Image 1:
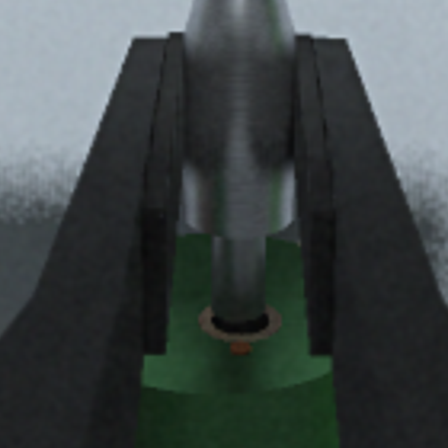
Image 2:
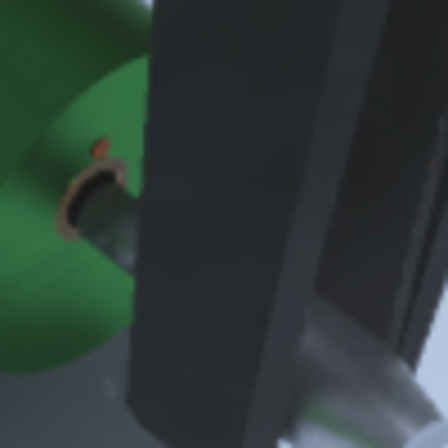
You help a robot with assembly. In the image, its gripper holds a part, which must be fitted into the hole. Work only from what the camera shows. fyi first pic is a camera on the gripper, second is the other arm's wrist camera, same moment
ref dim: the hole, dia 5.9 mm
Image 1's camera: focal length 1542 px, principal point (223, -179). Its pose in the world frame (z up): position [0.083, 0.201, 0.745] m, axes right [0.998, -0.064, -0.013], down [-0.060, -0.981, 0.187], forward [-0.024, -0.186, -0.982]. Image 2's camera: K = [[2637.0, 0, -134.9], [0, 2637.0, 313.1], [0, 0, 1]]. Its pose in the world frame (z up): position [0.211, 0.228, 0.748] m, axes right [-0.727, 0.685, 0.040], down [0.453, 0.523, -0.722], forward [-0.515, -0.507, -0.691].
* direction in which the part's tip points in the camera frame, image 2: [-0.63, -0.55, 0.54]
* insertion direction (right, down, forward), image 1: [0.00, 0.98, 0.19]
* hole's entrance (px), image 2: (91, 198)
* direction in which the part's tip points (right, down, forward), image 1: [0.00, 0.98, 0.19]
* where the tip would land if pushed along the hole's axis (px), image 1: (237, 316)
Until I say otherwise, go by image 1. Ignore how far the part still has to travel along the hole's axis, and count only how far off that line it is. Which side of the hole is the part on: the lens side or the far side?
the far side
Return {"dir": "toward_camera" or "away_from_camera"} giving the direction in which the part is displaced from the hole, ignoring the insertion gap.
{"dir": "away_from_camera"}
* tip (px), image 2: (94, 205)
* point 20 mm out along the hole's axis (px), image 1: (241, 133)
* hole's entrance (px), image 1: (240, 320)
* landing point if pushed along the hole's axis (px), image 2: (93, 204)
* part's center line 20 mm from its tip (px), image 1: (239, 128)
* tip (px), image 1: (237, 315)
